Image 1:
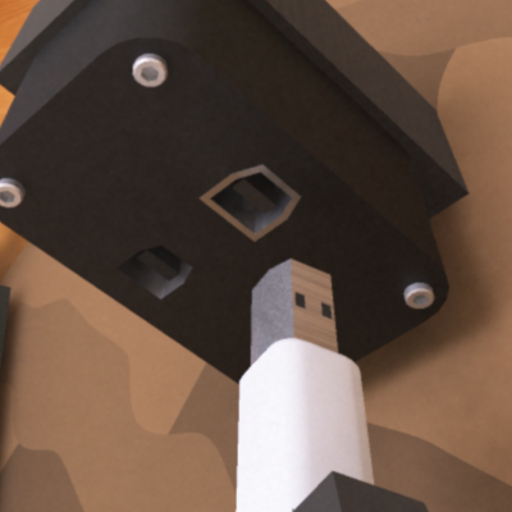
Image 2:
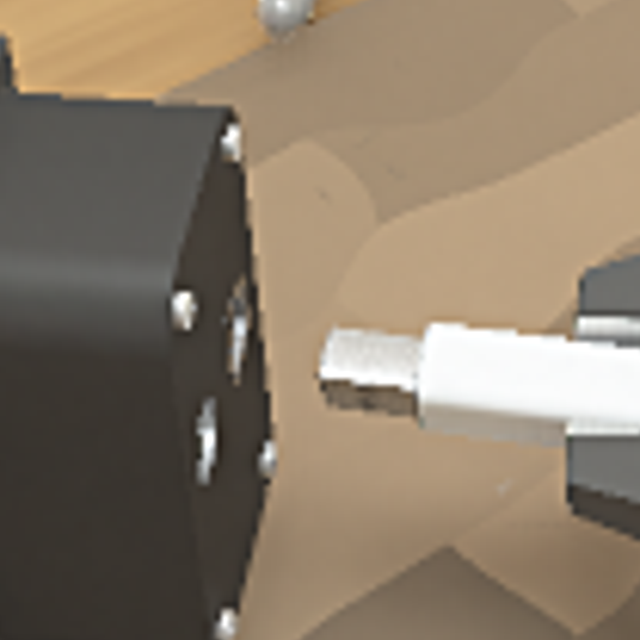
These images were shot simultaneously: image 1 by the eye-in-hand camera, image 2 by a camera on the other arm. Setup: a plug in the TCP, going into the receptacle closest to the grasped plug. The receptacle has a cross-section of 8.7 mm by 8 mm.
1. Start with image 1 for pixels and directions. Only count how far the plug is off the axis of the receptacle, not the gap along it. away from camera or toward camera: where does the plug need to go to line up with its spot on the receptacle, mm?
toward camera, 4 mm
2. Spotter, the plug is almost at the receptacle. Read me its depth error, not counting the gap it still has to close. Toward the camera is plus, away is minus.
-4 mm
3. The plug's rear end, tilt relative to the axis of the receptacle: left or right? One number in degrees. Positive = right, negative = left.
-1.4
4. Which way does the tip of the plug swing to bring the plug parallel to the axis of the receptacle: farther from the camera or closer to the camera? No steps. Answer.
Farther
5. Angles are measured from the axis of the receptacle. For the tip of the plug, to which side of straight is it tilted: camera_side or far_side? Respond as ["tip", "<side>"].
["tip", "camera_side"]
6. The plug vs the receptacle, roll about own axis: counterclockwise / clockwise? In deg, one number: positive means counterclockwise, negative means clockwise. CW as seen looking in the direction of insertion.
17.4
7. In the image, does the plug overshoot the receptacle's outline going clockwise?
No.
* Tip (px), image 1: (294, 282)
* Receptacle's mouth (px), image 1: (254, 200)
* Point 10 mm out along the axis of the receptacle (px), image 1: (255, 258)
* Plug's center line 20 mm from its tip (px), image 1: (302, 449)
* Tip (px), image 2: (326, 364)
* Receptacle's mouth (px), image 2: (238, 325)
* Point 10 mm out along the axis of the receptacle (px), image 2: (320, 332)
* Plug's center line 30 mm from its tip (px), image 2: (571, 395)
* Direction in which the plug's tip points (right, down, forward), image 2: [-0.99, -0.12, 0.10]
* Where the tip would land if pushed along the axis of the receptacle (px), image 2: (243, 358)
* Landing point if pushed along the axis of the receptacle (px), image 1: (290, 222)
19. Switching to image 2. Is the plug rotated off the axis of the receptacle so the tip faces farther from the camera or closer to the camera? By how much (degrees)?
Farther, 1.2 degrees
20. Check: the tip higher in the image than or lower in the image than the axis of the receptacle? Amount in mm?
Lower, 4 mm
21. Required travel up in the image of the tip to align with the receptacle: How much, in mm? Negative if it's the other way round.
4
